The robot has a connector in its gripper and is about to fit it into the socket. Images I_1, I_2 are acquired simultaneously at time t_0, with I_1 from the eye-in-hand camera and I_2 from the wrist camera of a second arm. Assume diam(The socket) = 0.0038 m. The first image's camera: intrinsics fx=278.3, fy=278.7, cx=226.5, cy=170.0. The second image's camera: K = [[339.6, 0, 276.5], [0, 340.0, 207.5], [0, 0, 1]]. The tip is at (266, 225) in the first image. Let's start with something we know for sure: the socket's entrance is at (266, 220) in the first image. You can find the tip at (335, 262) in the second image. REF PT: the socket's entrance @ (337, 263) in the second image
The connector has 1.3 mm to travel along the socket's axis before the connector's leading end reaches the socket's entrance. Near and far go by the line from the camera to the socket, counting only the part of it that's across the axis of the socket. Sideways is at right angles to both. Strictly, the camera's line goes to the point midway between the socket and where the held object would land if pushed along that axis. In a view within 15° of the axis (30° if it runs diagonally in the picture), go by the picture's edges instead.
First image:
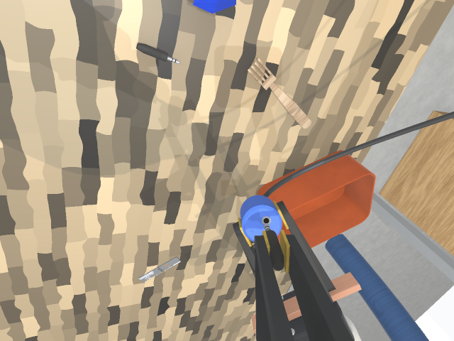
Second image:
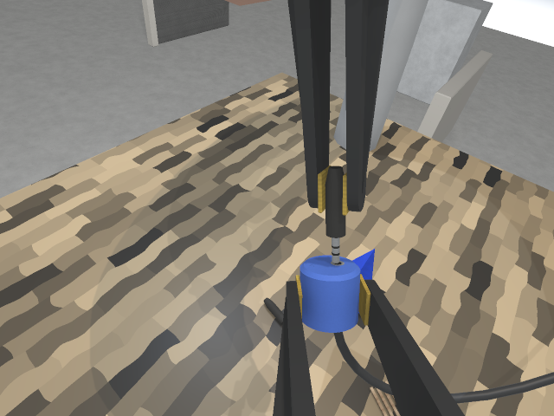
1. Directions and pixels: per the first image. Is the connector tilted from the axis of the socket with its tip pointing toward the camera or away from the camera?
toward
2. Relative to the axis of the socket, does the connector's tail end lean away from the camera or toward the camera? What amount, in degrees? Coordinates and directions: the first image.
away, 6 degrees
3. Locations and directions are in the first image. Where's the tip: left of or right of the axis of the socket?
left
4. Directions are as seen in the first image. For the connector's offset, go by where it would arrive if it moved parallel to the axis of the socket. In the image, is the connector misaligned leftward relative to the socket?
Yes
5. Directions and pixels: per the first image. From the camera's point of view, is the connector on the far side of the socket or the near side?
The far side
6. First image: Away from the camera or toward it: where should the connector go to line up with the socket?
Toward it
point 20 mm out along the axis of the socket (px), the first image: (270, 232)
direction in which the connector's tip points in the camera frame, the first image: [-0.01, -0.30, 0.95]
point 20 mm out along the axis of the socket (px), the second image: (338, 221)
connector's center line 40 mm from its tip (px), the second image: (335, 176)
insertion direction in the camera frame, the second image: [0.01, 0.97, 0.23]
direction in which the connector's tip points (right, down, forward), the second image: [0.06, 0.94, 0.33]
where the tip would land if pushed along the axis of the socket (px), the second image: (335, 265)
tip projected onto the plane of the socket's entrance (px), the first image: (266, 224)
